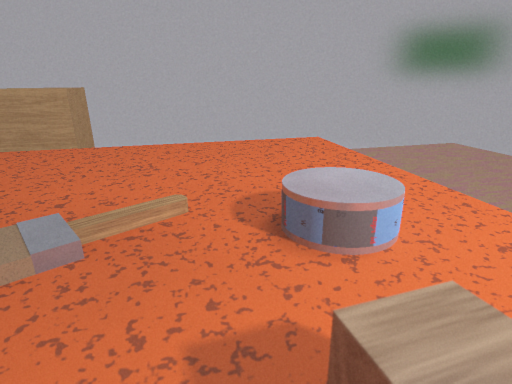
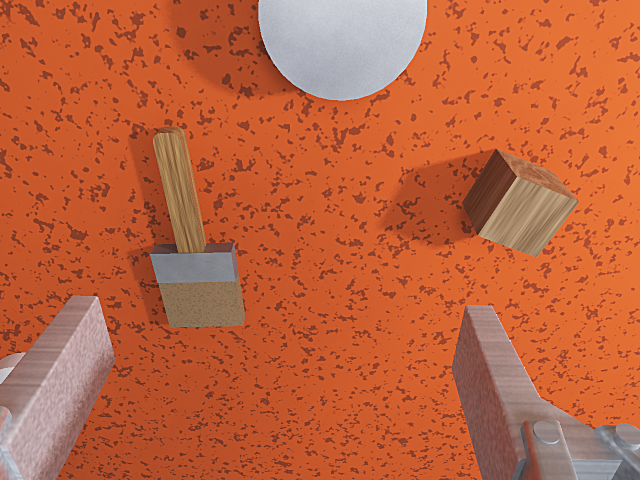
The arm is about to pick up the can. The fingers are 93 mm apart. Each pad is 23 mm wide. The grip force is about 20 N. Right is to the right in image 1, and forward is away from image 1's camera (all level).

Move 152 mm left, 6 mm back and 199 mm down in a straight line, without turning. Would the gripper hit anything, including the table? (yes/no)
no
